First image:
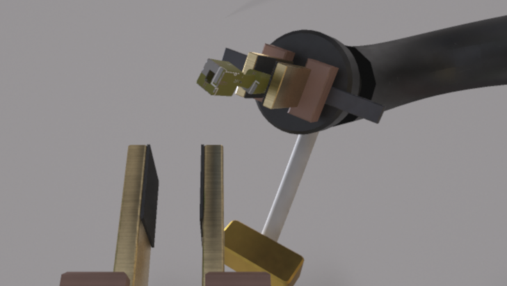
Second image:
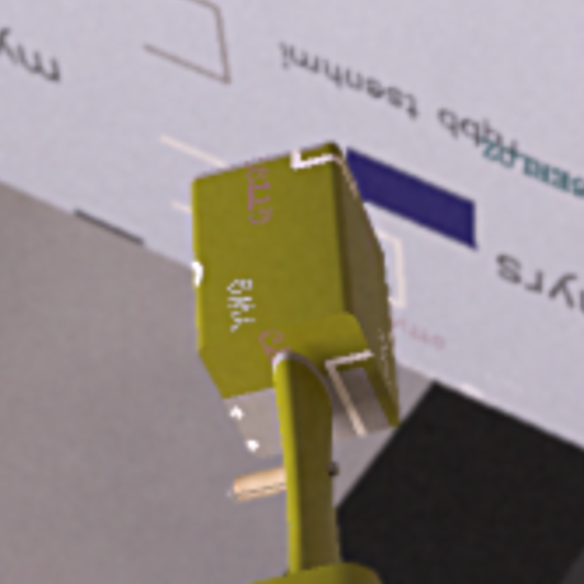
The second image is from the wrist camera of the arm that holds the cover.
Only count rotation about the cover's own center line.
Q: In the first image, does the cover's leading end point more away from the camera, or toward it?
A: Toward
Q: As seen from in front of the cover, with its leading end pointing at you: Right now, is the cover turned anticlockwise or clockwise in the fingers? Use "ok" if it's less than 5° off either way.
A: Clockwise
